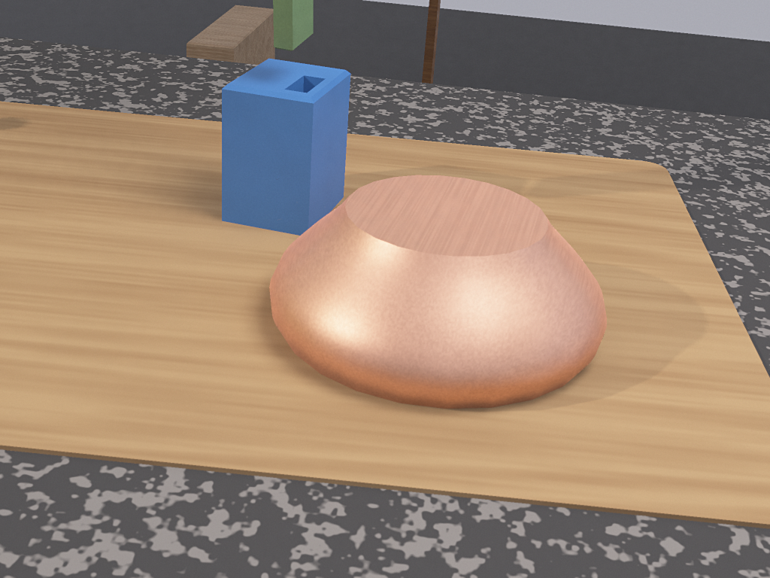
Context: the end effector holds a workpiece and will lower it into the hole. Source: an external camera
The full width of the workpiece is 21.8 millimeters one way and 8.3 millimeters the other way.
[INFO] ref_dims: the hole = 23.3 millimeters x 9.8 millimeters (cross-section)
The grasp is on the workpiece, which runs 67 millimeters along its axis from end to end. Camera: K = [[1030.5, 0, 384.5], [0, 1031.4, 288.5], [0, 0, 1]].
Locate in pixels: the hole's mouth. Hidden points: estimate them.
(305, 83)
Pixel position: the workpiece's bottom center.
(293, 41)
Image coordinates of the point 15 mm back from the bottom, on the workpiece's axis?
(293, 6)
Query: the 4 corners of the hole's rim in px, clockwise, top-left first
(284, 89), (303, 75), (325, 78), (306, 92)
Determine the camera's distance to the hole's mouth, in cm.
44.0 cm
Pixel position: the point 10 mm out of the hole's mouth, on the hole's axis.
(306, 60)
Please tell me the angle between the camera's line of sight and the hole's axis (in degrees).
73.7°
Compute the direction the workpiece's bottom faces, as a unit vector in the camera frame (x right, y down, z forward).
[-0.04, 0.83, 0.55]
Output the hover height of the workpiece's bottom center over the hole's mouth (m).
0.0162 m
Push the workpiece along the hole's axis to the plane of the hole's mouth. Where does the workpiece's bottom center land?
(292, 80)
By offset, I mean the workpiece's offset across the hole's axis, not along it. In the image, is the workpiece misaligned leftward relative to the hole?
Yes
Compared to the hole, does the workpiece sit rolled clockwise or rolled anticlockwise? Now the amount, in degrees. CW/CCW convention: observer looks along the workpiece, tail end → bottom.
clockwise, 2.3°
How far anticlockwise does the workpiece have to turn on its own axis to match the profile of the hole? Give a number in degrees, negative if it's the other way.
+2.3
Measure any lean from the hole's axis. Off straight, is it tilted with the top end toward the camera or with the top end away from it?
Top toward
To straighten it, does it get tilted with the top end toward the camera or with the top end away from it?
Top away
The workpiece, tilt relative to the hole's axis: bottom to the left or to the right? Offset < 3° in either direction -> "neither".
neither
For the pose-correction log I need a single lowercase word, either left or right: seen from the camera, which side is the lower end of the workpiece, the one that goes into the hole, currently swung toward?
right
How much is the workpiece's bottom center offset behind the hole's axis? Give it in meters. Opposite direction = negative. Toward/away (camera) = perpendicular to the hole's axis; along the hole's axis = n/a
+0.0044
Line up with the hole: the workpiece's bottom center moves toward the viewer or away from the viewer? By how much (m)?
toward, 0.0044 m
